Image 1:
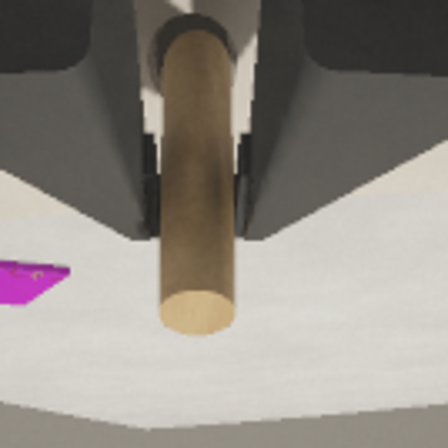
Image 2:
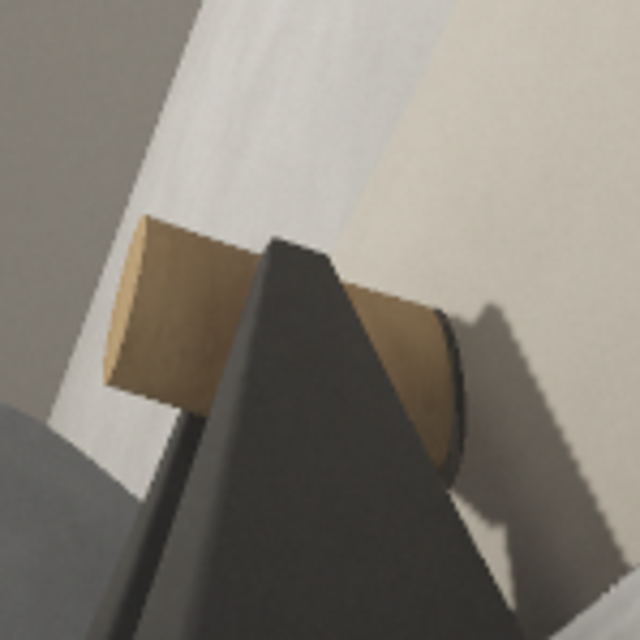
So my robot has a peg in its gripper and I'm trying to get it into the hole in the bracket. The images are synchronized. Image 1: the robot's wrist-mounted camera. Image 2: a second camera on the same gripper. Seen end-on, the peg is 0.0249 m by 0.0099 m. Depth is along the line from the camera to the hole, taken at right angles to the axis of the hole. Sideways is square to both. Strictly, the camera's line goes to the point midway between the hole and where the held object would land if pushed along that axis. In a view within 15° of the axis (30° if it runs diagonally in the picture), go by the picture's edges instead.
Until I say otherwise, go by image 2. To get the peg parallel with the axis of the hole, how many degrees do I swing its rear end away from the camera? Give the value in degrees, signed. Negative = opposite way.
3.0
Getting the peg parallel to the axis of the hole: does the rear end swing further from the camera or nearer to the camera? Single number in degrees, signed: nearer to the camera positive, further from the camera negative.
-3.0
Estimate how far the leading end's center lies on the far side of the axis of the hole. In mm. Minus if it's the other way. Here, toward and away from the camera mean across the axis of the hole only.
1.9
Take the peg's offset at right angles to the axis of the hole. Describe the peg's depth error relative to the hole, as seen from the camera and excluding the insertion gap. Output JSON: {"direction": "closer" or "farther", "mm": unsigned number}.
{"direction": "farther", "mm": 1.9}
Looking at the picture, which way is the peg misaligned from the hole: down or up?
Up
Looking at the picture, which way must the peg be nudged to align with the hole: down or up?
Down
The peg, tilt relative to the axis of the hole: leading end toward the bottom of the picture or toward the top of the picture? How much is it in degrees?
1.4° down
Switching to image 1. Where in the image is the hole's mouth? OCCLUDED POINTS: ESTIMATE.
[193, 67]
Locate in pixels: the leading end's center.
[197, 77]
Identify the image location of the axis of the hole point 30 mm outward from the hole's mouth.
[205, 270]
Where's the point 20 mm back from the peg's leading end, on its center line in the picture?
[197, 205]
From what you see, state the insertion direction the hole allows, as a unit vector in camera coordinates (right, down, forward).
[-0.05, -0.98, 0.20]
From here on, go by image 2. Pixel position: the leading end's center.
[427, 384]
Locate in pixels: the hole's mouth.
[435, 395]
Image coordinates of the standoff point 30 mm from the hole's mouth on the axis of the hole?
[171, 327]
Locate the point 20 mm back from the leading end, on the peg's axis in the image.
[260, 338]
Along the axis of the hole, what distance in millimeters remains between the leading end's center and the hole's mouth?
0.5 mm
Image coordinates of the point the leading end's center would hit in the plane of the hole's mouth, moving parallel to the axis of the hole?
[431, 385]
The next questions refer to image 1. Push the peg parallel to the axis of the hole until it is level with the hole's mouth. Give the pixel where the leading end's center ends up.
[197, 74]
